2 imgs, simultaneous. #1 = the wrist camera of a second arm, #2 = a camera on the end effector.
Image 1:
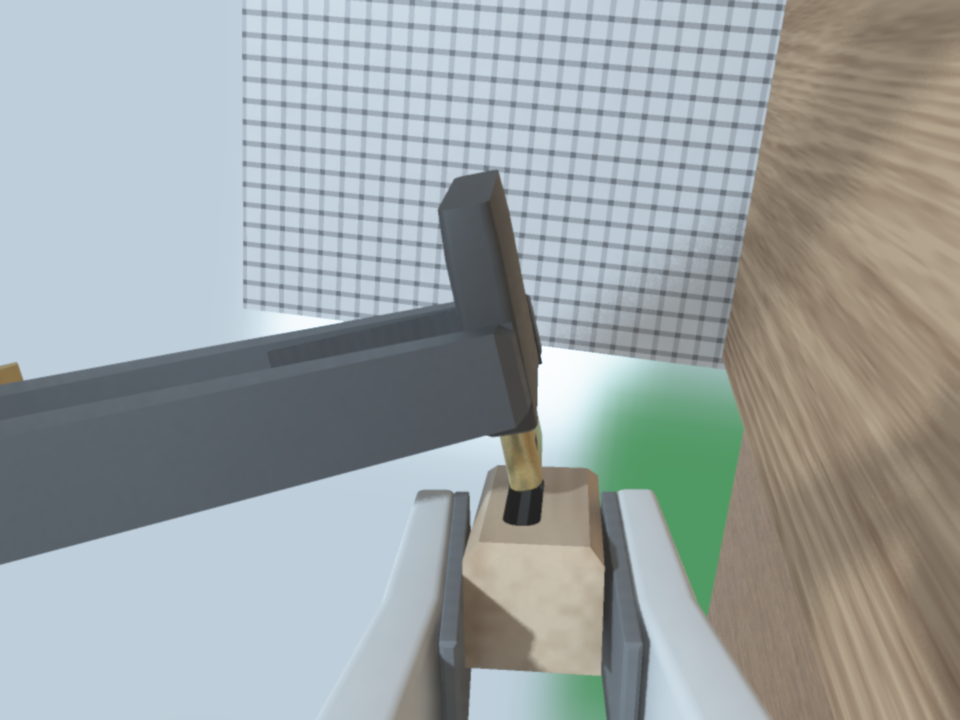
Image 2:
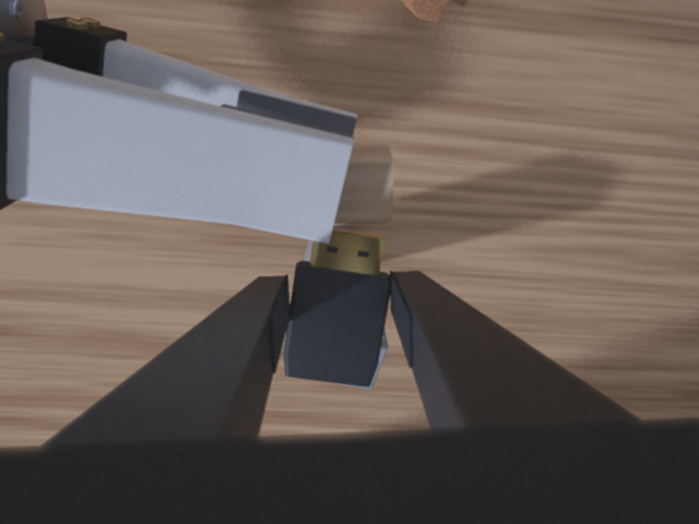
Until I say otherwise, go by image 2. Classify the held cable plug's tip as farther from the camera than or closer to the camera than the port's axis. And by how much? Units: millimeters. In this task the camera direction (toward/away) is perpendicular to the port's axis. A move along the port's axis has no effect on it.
Farther, 0.1 mm
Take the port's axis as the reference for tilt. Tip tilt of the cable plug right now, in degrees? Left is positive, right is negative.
-9°
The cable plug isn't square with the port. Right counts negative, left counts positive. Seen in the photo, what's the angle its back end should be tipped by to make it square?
-9°
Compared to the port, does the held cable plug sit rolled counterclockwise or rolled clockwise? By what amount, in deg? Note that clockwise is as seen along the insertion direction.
Counterclockwise, 1°
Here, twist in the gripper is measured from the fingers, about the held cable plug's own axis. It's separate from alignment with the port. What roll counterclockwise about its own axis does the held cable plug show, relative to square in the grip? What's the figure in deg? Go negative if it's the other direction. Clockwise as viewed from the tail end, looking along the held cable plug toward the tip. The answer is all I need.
0
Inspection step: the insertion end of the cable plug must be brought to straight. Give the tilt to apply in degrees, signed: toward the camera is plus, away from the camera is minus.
11°
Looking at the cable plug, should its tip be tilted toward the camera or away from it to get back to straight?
toward
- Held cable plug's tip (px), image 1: (527, 460)
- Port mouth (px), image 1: (524, 499)
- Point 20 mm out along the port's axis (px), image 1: (526, 356)
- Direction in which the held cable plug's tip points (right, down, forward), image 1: [0.20, 0.92, 0.35]
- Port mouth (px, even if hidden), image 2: (326, 218)
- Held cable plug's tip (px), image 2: (350, 231)
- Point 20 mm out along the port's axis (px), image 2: (328, 290)
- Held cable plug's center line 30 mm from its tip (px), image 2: (332, 344)
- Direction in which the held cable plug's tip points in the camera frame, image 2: [0.15, -0.96, -0.22]
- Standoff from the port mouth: 3.6 mm
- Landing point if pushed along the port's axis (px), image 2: (350, 218)
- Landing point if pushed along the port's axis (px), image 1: (527, 484)
